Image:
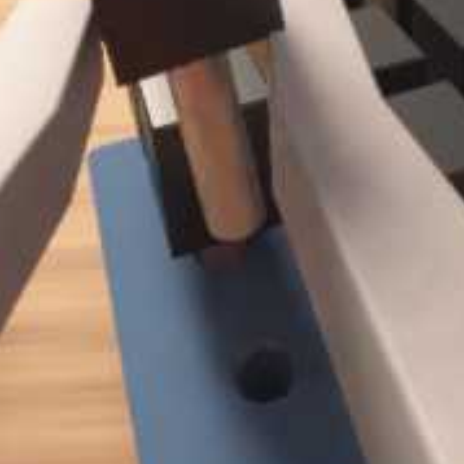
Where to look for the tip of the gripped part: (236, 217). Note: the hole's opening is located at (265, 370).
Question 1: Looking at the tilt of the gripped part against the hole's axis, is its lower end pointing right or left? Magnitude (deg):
Right, 6 degrees
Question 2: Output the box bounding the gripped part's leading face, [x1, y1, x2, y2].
[207, 195, 265, 240]
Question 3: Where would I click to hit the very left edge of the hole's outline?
(236, 376)
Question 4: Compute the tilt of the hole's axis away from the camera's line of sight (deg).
38 degrees
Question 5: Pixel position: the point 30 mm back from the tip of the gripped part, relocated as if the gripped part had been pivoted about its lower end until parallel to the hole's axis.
(214, 33)
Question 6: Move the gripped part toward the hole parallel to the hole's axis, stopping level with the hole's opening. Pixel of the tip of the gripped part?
(254, 370)
